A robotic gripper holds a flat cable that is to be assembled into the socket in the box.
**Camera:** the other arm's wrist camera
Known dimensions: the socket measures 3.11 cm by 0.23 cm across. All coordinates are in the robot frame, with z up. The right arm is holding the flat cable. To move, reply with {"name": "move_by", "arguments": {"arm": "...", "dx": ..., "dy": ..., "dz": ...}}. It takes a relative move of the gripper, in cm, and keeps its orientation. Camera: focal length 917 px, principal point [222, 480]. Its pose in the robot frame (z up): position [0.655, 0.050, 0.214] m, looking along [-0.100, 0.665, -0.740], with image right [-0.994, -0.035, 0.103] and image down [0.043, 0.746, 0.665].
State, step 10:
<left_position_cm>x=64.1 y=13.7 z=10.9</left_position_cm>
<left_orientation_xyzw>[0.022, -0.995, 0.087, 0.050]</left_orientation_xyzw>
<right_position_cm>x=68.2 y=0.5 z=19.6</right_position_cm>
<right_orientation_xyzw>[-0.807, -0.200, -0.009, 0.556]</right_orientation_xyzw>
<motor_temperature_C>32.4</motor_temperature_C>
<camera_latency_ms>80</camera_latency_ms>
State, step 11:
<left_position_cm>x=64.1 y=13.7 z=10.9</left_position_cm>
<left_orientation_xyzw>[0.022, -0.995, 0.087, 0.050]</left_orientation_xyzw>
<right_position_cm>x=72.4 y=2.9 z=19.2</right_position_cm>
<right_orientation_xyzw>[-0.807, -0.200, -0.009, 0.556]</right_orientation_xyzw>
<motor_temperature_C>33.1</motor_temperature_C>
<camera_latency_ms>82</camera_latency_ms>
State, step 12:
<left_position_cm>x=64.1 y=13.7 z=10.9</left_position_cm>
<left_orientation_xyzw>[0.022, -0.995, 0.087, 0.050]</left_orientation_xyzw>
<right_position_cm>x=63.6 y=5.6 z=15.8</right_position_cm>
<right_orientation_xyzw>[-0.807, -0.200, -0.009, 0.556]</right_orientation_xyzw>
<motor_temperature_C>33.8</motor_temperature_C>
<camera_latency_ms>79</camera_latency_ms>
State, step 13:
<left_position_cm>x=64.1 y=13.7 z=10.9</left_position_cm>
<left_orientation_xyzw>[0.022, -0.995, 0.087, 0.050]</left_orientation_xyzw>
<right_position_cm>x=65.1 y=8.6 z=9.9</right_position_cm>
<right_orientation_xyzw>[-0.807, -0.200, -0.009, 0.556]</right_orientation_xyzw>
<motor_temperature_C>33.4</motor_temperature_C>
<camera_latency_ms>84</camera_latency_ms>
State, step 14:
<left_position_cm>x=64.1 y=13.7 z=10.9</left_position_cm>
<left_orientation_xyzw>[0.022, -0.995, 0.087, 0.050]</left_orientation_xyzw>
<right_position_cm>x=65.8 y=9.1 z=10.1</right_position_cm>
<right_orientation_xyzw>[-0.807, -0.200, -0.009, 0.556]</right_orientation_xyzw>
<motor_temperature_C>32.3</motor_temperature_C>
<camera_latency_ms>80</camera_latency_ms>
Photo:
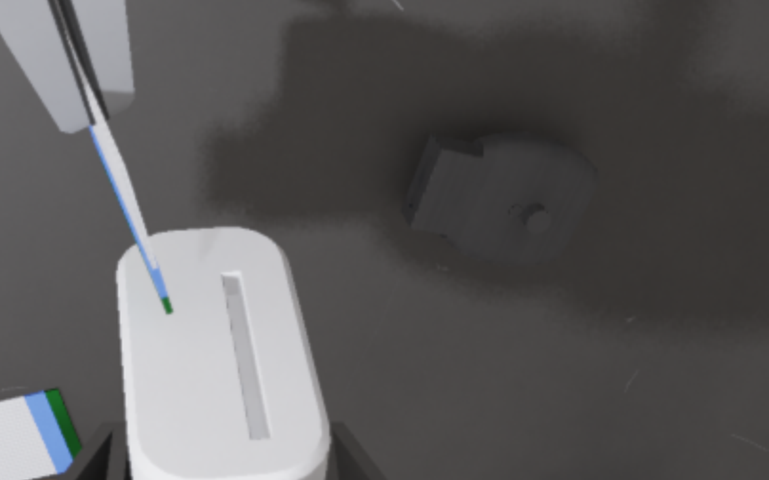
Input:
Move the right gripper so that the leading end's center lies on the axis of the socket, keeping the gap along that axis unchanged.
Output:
{"name": "move_by", "arguments": {"arm": "right", "dx": -1.3, "dy": 0.3, "dz": 2.0}}
